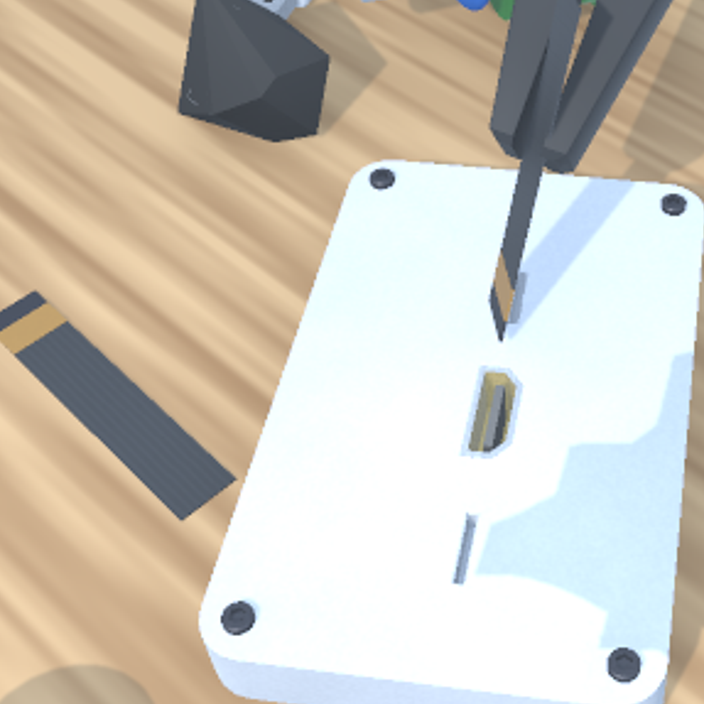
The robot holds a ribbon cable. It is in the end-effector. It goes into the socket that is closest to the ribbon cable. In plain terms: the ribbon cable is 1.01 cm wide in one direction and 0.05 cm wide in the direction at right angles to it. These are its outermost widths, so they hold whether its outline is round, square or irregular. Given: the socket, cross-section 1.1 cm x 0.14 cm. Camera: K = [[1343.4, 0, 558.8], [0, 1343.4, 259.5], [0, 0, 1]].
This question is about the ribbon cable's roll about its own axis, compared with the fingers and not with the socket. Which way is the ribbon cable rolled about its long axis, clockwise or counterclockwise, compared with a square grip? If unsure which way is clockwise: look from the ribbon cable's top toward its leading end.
counterclockwise
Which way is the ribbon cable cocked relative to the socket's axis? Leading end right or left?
left
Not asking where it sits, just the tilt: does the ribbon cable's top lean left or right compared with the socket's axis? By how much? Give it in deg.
right, 13 degrees
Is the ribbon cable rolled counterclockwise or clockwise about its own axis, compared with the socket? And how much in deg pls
counterclockwise, 18 degrees
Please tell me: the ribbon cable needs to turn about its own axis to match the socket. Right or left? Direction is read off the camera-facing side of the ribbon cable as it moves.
left
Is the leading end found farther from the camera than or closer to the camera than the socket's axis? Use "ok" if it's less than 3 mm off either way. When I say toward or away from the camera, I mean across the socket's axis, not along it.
closer
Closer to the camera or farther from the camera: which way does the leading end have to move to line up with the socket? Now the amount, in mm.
farther, 7 mm
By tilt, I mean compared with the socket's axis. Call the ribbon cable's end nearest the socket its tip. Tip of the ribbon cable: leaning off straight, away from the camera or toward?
Toward
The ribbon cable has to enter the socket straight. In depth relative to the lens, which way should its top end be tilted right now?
Toward the lens
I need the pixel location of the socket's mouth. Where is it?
(517, 296)
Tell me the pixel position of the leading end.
(495, 320)
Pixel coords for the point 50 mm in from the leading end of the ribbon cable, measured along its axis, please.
(562, 32)
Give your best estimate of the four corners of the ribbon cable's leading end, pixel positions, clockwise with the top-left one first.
(488, 300), (491, 300), (502, 342), (499, 342)
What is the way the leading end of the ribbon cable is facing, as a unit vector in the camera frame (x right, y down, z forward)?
[-0.21, 0.80, 0.57]
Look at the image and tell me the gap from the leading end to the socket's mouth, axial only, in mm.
2 mm
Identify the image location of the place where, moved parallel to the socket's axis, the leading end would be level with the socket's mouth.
(495, 328)
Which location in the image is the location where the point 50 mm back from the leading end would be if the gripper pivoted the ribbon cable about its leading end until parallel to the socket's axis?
(479, 64)
